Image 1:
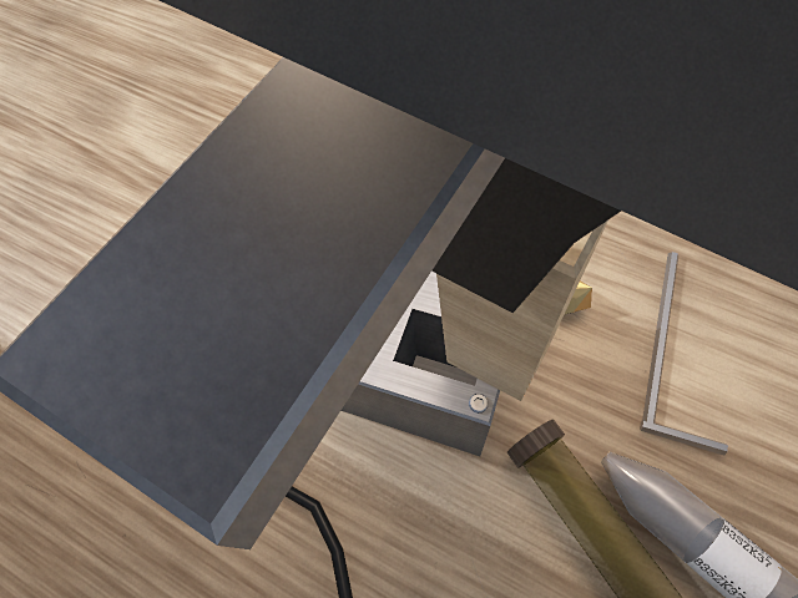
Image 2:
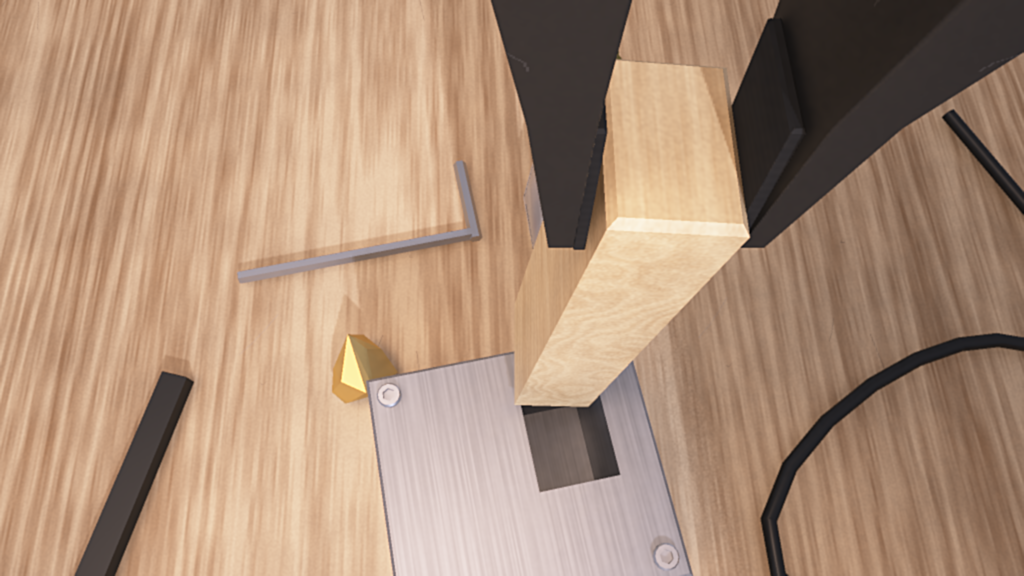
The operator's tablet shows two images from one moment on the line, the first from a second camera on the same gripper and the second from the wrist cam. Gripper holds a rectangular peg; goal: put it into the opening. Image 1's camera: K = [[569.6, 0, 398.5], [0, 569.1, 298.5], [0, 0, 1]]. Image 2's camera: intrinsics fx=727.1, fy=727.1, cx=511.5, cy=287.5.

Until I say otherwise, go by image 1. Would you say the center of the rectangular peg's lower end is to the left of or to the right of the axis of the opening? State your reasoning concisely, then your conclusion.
Leading end at (496, 357), opening at (442, 345)
Gap along the axis ≈ 2.5 mm
Pushed straight in, it lands at (495, 360)
Its miss has a component of 54.6 px right
Scale that way ≈ 3.02 px/mm
Offset = 54.6 / 3.02 = 18.1 mm
=> Right
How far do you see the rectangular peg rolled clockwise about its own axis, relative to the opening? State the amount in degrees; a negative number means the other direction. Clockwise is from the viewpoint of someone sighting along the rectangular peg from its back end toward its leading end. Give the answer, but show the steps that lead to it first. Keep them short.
Across its leading end, its midline runs from (463, 340) to (530, 375)
Matched to the opening, that would run from (460, 347) to (532, 368)
So it's rolled about 12° clockwise
=> +12
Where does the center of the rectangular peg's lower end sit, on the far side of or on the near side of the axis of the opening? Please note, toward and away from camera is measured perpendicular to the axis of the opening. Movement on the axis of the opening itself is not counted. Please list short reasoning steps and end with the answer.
Image 1: leading end at (496, 357), opening at (442, 345)
Image 2: leading end at (549, 355), opening at (566, 426)
Let g be the gap along the axis, d the offset away from image 1's camera, and s the offset to the right in image 1
s ≈ 18.1 mm
In image 1 it looks -3.4 mm out along the axis: 0.37 g + 0.92 d - 0.12 s = -3.4
In image 2 it looks 14.7 mm out along the axis: 0.21 g - 0.69 d + 0.69 s = 14.7
Solving: g = 2.6 mm, d = -2.4 mm
=> Near side
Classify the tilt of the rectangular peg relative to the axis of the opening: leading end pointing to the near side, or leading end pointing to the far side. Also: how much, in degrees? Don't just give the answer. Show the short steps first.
If it were straight, the rectangular peg would be seen about 21° from end-on
It's seen about 16° from end-on
Its back end leans 21 - 16 = 5° to the near side, so its leading end points to the far side
=> 5 degrees to the far side
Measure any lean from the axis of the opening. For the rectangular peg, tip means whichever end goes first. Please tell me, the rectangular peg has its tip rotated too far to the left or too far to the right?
Too far to the right.
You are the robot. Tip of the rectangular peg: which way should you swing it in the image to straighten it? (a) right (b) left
b
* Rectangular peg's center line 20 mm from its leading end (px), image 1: (499, 339)
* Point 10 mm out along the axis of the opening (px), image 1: (442, 334)
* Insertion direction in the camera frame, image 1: [0.06, 0.45, 0.89]
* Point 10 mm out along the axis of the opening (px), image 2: (570, 418)
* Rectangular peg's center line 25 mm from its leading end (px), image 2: (567, 324)
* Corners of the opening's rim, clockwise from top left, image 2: (515, 381), (592, 365), (620, 475), (539, 492)
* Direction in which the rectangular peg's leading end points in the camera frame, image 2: [-0.11, 0.37, 0.92]
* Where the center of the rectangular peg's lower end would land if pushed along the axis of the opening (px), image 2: (549, 358)
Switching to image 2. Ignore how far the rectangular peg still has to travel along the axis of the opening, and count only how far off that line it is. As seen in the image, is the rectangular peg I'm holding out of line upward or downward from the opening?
upward
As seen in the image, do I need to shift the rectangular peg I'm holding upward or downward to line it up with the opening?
downward
